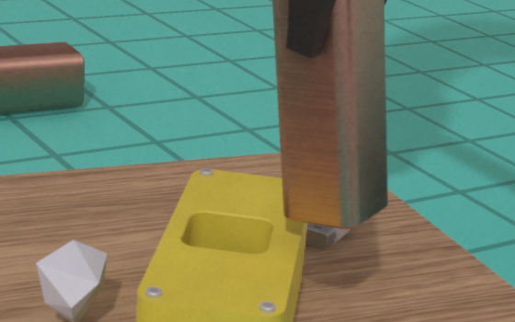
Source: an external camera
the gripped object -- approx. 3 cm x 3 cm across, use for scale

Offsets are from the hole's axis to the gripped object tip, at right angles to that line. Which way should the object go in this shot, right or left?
It should go left.
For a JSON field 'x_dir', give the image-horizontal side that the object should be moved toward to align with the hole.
left
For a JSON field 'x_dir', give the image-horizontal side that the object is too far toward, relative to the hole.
right
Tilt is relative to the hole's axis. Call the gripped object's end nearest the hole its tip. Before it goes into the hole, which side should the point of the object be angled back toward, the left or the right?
It should be angled back toward the left.
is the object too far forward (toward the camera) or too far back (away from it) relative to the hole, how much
too far forward, 1.4 mm
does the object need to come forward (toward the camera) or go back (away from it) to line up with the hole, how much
back, 1.4 mm
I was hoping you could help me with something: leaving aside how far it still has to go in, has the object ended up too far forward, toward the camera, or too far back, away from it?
forward
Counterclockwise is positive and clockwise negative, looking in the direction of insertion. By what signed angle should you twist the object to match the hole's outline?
+26°
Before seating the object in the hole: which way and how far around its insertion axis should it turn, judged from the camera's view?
counterclockwise 26°
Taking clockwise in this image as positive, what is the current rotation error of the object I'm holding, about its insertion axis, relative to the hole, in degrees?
+26°
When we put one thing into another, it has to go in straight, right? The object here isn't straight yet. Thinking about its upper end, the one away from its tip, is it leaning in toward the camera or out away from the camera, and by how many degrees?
Out away from the camera, 4 degrees.
